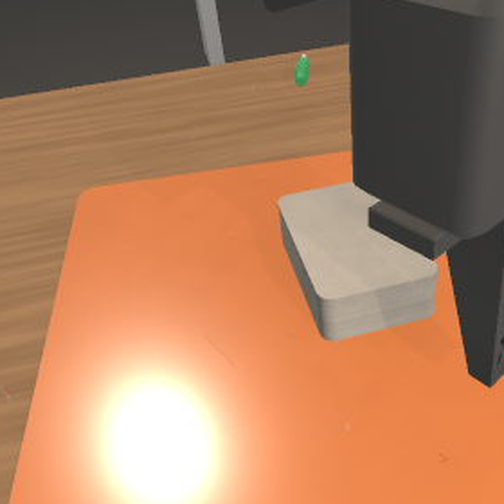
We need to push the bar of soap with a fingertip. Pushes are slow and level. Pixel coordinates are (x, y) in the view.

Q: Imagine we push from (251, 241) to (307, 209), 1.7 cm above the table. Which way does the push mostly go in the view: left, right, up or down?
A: right

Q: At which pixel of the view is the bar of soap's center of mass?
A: (352, 252)

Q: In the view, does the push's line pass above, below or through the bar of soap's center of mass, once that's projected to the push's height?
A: Above it

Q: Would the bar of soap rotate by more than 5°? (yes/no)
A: yes
